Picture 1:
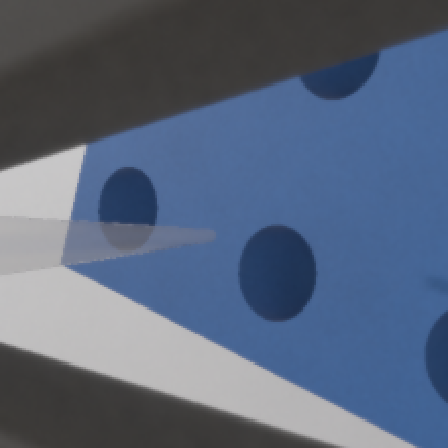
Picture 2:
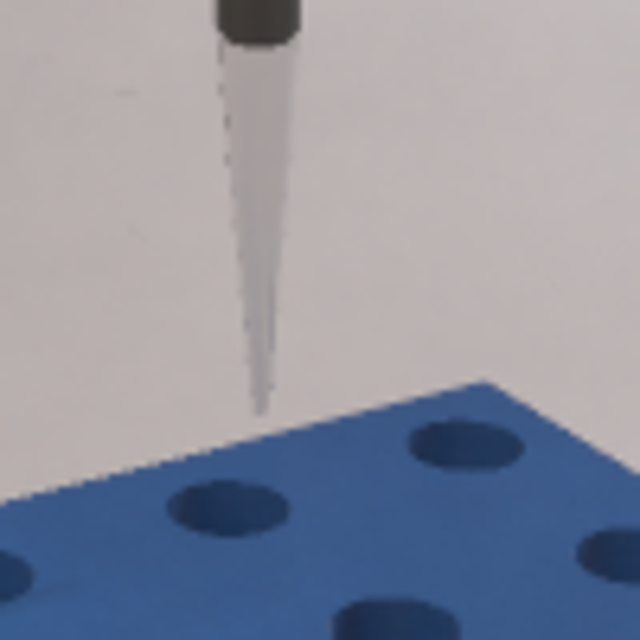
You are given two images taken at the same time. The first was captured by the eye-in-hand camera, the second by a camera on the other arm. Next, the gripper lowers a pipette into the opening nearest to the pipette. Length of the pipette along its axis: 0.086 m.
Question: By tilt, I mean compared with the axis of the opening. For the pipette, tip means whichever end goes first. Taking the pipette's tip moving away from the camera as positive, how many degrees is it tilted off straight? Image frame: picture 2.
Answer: -2°

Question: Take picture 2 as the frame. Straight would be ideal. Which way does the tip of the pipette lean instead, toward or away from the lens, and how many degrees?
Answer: Toward the lens, 2°

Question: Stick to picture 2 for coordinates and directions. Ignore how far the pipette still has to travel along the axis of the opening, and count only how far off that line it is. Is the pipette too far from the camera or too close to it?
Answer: Too close to the camera, by 3.8 mm.

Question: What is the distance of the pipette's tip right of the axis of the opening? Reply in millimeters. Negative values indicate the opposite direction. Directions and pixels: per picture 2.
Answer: +3.0

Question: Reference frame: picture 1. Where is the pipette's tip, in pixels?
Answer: (211, 235)

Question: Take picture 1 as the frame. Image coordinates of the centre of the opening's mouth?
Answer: (276, 273)

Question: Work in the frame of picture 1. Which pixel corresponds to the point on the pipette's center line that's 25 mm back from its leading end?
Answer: (42, 243)

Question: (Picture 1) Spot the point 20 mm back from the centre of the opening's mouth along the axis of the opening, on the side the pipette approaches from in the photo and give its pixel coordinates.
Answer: (153, 274)

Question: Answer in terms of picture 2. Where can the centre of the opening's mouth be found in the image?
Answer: (228, 508)

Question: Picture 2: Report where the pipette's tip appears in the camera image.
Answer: (260, 412)

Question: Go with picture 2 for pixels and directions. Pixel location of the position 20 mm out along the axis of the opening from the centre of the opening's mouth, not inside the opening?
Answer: (229, 315)

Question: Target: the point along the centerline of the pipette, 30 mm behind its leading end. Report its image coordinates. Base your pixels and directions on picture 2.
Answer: (258, 99)

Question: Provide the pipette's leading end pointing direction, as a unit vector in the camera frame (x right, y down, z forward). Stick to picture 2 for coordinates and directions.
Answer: [-0.03, 0.86, 0.51]

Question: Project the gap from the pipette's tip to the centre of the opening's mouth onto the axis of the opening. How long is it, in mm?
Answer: 11.9 mm

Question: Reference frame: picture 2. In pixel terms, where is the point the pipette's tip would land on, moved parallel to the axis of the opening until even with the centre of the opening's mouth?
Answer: (259, 526)

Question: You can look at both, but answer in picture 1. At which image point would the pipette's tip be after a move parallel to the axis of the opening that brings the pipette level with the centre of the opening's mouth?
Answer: (283, 236)
